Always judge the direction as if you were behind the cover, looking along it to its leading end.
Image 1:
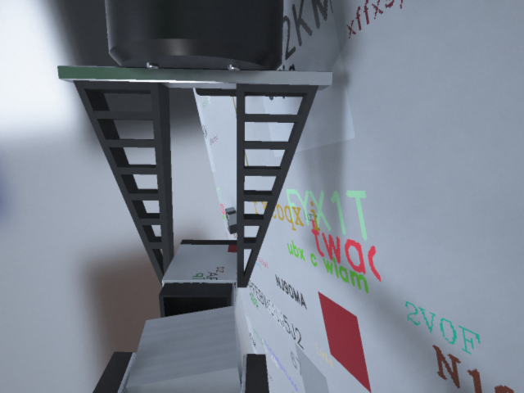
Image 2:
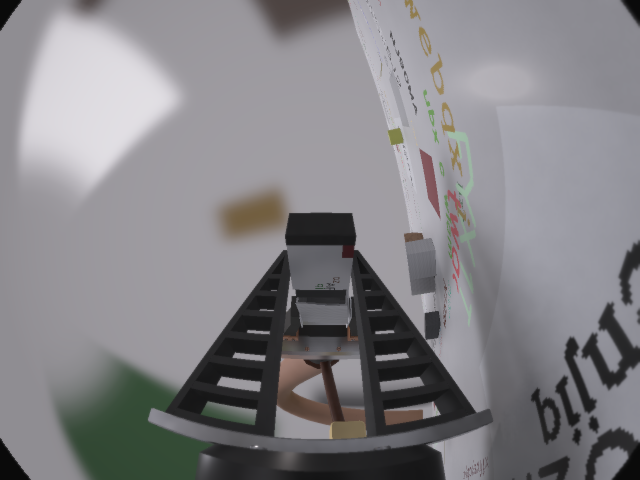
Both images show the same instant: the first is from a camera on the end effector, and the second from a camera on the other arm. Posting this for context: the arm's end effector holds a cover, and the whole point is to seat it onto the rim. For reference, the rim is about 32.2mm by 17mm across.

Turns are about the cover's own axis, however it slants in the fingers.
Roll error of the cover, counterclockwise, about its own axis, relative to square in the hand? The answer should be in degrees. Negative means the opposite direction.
6.6
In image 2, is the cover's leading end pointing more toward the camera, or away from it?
toward
